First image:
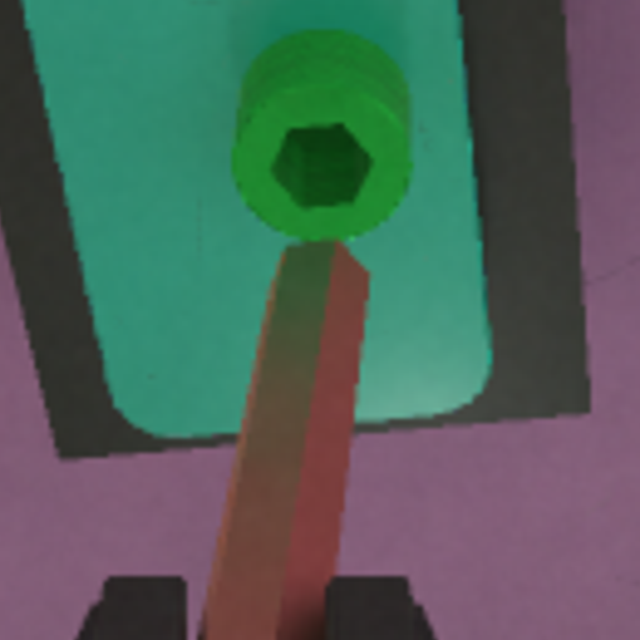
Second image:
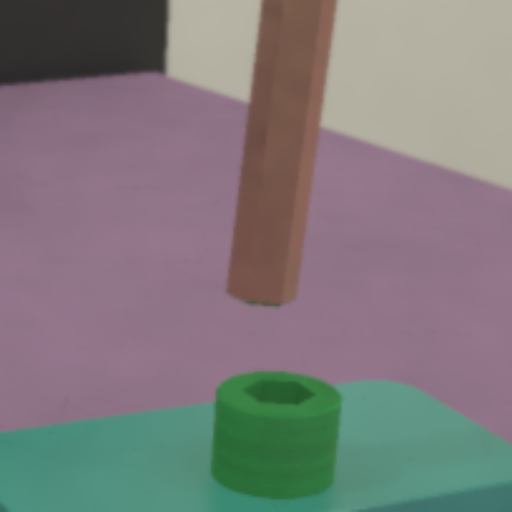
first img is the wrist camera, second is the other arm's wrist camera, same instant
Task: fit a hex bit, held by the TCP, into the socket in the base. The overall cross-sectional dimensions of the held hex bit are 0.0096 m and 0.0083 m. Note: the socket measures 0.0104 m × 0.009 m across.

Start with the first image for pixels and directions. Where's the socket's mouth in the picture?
(321, 166)
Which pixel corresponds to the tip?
(320, 278)
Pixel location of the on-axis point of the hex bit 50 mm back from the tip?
(267, 604)
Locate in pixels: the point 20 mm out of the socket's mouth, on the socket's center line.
(316, 276)
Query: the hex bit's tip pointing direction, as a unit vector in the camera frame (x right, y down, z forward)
[0.06, -0.47, 0.88]
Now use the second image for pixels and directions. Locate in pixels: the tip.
(260, 299)
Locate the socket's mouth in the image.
(279, 392)
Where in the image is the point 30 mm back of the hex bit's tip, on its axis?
(290, 73)
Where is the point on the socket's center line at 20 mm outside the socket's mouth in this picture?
(290, 254)
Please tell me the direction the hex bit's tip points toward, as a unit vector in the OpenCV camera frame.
[-0.08, 0.92, 0.37]
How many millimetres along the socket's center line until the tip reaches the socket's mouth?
14.0 mm
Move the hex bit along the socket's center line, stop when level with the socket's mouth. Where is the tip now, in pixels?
(253, 394)
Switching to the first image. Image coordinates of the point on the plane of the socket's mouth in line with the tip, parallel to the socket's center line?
(323, 202)
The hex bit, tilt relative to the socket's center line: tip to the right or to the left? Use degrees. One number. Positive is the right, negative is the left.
3.1
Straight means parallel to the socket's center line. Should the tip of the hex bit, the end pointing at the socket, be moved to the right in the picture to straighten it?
No
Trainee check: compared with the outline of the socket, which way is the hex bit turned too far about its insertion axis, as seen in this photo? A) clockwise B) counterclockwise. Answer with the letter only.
B
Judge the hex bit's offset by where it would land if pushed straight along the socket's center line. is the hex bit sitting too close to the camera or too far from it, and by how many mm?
too far from the camera, 4.0 mm
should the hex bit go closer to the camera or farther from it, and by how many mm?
closer to the camera, 4.0 mm
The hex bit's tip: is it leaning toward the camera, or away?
away
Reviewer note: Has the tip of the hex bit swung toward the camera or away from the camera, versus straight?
The tip has swung 4.4° away from the camera.
